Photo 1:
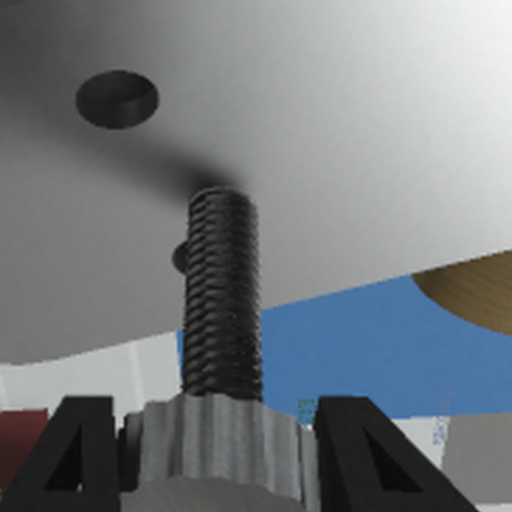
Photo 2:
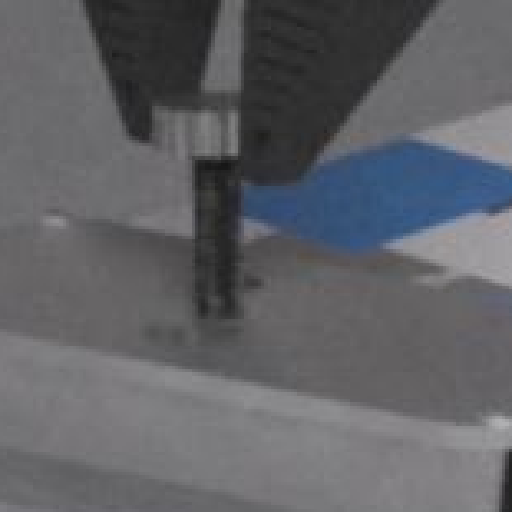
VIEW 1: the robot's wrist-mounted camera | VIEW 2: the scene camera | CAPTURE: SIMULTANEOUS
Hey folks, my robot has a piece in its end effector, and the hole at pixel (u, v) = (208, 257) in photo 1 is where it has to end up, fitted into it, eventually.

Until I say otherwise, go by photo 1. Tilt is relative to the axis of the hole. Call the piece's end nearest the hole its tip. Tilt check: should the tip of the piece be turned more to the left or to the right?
left

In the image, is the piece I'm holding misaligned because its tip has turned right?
Yes

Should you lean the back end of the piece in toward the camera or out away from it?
away

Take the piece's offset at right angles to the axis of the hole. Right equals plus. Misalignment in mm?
2.6 mm

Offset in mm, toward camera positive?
10.1 mm

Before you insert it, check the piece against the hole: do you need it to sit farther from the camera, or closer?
Farther
